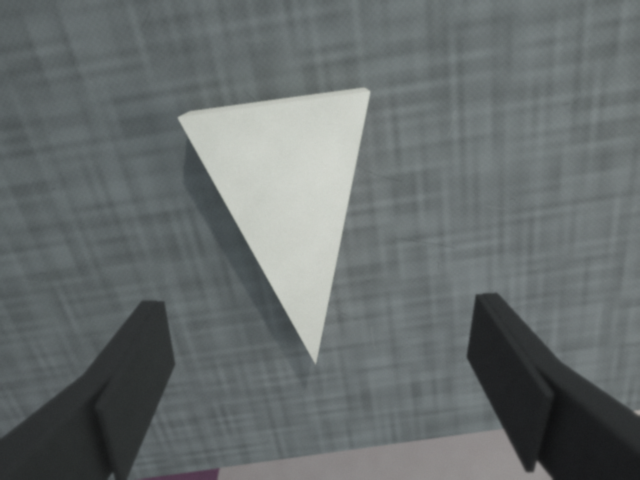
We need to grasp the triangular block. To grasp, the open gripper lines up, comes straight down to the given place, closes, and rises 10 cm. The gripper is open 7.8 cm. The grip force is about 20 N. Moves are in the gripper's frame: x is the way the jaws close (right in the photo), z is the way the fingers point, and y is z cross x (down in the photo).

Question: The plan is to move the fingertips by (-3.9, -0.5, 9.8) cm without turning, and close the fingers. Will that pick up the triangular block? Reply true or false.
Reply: false

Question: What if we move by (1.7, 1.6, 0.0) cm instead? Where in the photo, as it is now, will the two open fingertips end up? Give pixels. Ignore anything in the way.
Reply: (243, 379) and (525, 372)
